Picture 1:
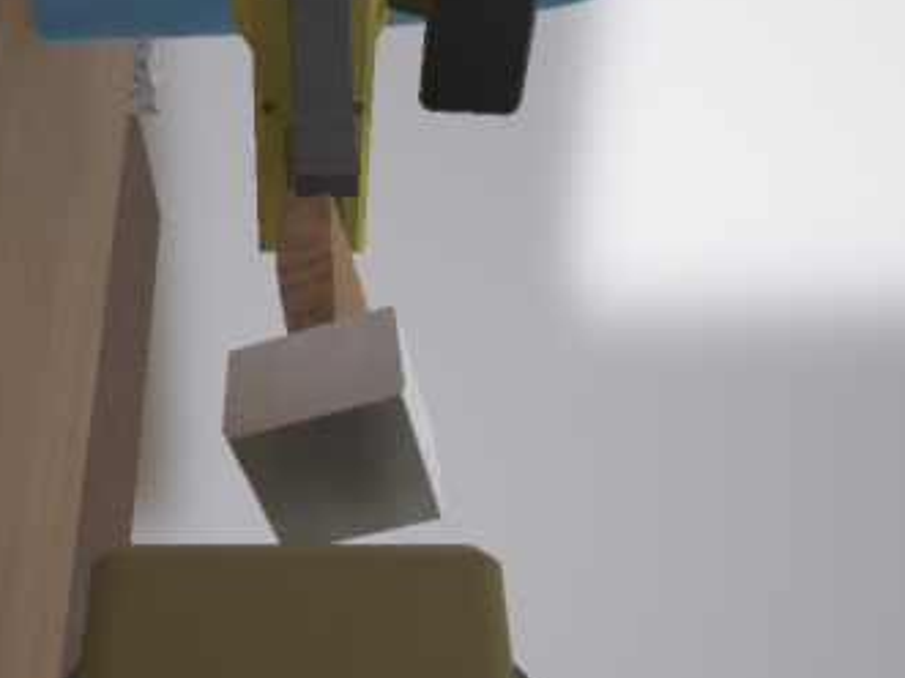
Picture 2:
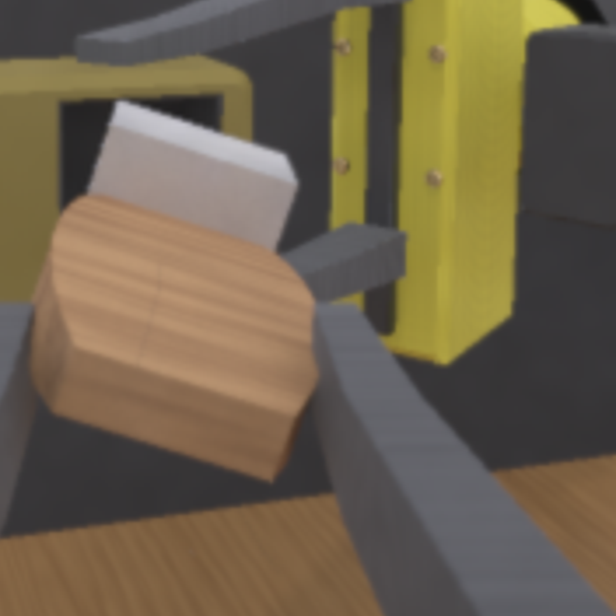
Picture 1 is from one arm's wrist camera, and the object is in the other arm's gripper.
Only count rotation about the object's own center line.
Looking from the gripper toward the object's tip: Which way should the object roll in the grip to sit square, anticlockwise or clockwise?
anticlockwise

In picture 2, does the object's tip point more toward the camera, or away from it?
away

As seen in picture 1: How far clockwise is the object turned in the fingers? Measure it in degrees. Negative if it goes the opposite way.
-18

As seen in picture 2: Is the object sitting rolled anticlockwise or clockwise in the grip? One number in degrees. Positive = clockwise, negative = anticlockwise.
18

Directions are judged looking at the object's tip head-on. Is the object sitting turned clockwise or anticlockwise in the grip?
anticlockwise
